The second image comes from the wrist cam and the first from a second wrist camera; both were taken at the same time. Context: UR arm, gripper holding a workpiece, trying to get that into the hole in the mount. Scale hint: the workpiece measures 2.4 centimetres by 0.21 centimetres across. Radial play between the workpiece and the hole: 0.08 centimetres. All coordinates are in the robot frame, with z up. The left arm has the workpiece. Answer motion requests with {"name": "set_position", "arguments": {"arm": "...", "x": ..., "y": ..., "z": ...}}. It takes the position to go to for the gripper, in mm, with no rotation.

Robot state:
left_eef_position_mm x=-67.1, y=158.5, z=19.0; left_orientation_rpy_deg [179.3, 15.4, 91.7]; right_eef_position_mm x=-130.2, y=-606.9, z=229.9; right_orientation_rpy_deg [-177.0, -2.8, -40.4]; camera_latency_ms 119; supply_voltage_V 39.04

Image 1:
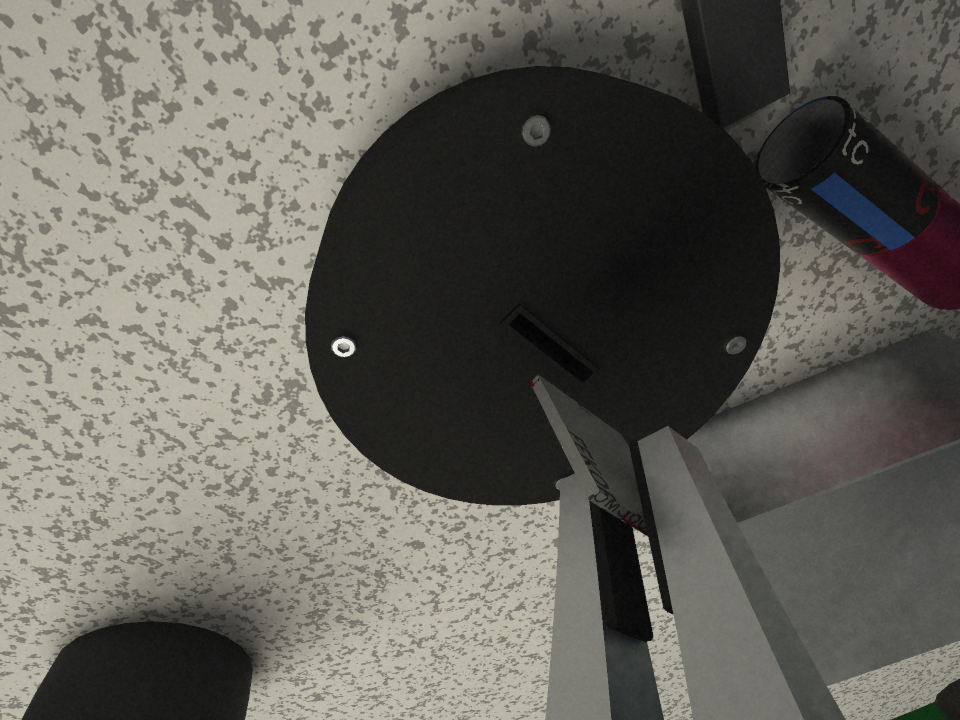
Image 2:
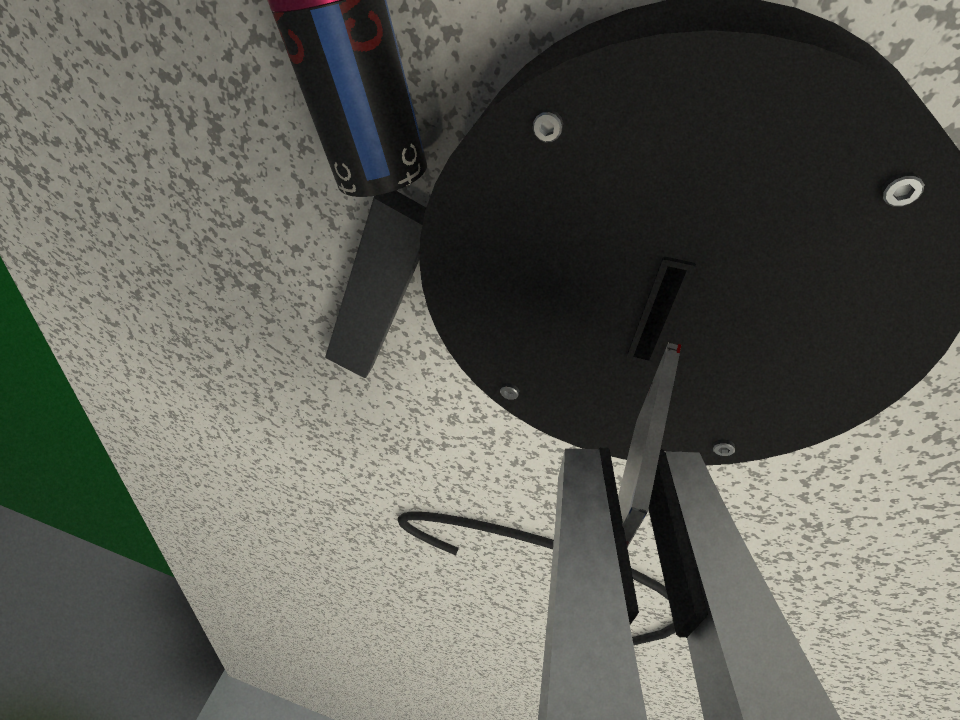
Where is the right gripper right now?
x=-130.2, y=-606.9, z=229.9
